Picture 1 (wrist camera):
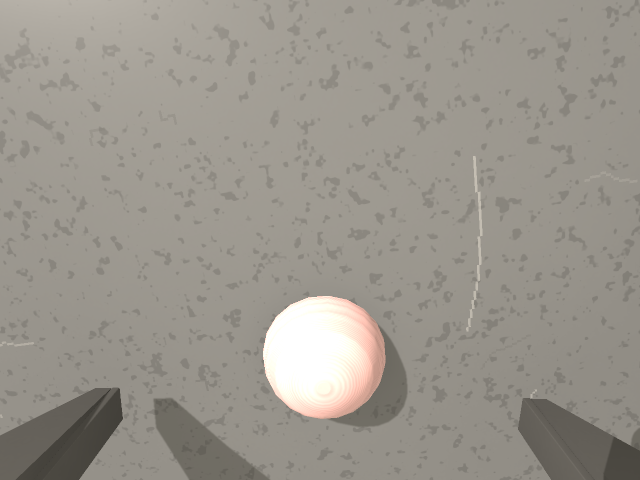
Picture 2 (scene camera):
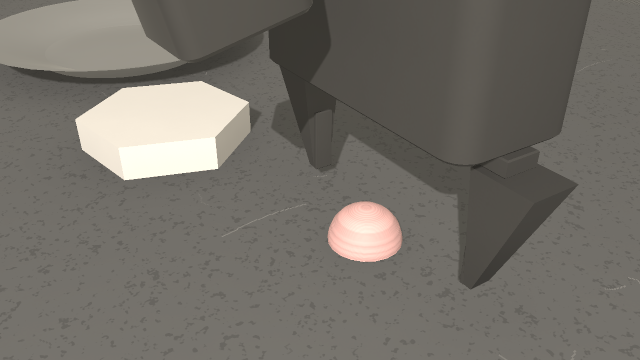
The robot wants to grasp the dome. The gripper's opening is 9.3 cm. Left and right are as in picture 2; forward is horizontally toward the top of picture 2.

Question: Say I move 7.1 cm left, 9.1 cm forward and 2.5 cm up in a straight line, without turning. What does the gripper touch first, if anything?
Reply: Nothing
